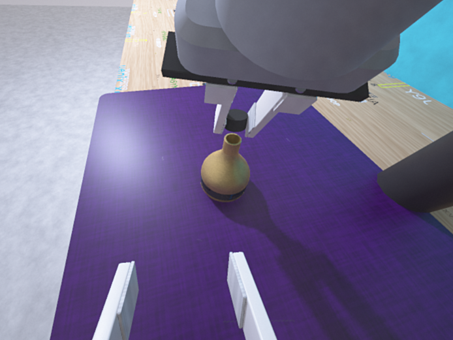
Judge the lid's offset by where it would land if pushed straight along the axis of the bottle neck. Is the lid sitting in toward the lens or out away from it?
out
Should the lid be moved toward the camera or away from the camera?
toward the camera
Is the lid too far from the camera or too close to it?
Too far from the camera, by 5.7 mm.
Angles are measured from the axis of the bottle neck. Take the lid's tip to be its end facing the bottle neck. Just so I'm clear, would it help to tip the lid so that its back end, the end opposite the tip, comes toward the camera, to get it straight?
Yes
